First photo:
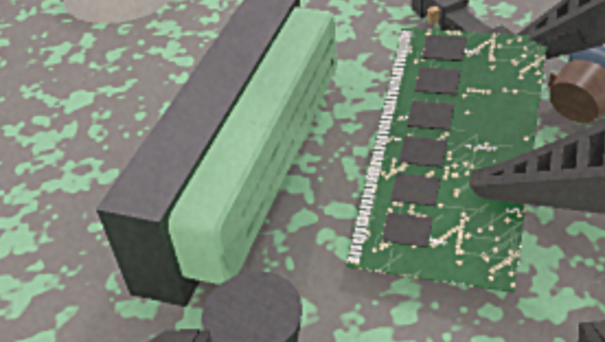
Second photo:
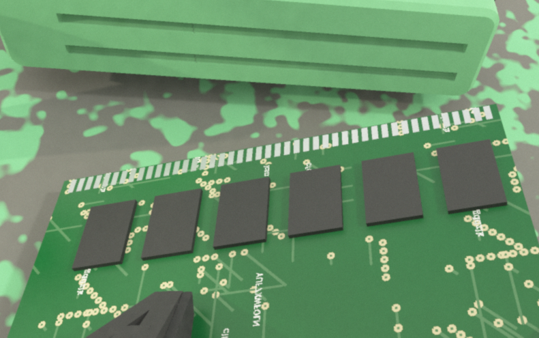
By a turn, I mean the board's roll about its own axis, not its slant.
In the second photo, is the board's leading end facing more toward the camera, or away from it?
away

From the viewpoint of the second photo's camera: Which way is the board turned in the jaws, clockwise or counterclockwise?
counterclockwise

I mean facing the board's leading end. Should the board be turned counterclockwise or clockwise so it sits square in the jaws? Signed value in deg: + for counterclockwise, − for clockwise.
13

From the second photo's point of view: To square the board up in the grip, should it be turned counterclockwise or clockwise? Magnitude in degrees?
clockwise, 13 degrees
